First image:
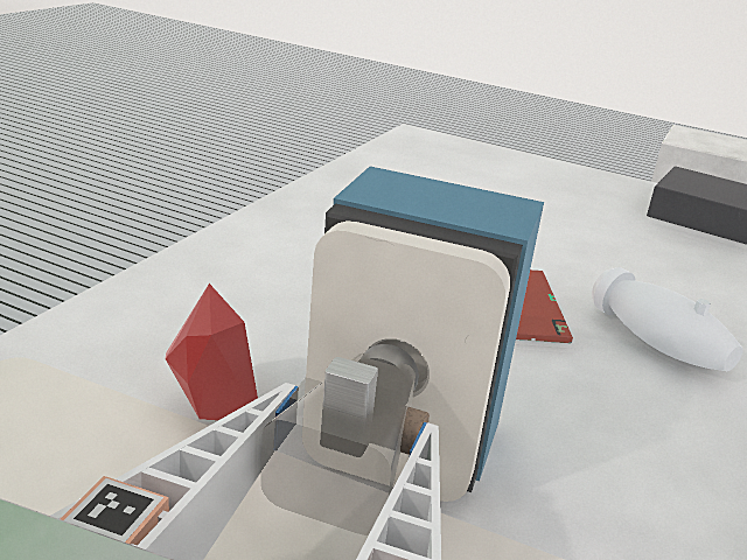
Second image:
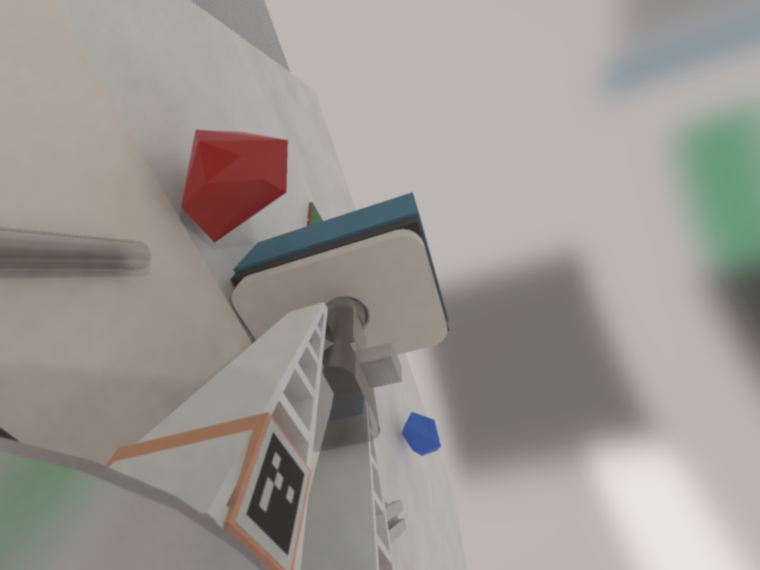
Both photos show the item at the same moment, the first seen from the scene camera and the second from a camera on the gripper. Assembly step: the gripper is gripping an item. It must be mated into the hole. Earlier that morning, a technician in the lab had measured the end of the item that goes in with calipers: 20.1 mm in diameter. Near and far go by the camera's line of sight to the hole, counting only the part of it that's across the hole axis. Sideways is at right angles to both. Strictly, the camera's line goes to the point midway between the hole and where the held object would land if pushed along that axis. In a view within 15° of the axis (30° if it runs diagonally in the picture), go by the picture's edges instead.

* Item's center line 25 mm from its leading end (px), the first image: (363,412)
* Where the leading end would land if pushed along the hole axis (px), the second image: (344,313)
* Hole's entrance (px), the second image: (346,316)
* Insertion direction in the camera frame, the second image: [0.01, -0.49, 0.87]
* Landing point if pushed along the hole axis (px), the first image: (390,368)
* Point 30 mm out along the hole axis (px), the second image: (338,360)
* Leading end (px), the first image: (390,369)
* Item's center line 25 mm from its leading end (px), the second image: (336,349)
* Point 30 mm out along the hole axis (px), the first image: (365,421)

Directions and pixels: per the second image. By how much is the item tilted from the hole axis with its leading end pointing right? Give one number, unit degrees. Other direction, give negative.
1
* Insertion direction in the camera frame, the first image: [0.31, -0.41, 0.86]
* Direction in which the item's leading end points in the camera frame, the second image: [0.02, -0.49, 0.87]

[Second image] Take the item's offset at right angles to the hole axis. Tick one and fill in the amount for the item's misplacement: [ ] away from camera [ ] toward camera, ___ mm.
Toward camera, 1.4 mm

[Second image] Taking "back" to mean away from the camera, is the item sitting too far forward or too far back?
too far forward
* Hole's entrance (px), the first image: (396,369)
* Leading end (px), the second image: (344,314)

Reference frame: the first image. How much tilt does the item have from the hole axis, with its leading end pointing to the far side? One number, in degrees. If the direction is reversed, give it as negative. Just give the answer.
0
